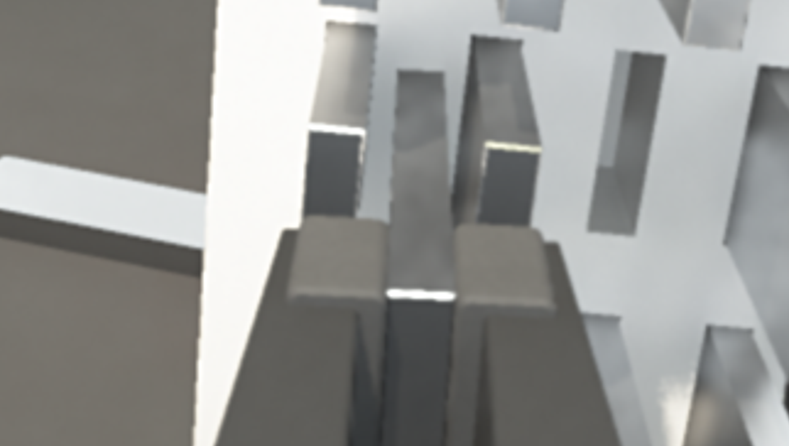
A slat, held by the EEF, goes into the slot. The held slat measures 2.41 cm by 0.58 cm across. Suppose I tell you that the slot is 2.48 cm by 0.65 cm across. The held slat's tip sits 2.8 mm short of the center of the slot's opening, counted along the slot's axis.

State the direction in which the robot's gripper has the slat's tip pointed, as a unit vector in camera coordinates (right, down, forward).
[0.00, -0.41, 0.91]
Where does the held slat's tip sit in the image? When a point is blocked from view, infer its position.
[415, 161]
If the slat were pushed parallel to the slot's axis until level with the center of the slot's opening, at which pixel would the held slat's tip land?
[415, 154]
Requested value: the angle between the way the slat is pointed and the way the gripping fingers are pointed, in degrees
0.0°
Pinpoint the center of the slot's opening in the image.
[625, 145]
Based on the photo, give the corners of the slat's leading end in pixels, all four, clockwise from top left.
[397, 68], [444, 71], [432, 250], [387, 247]
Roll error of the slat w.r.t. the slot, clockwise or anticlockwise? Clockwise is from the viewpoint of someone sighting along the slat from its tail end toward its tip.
Anticlockwise
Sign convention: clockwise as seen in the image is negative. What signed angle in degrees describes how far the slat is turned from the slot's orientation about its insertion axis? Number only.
2.8
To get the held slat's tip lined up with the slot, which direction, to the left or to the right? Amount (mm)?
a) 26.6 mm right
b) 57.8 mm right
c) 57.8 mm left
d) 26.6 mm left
a
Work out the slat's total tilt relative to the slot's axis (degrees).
0.0°
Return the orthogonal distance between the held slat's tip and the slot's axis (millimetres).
26.9 mm
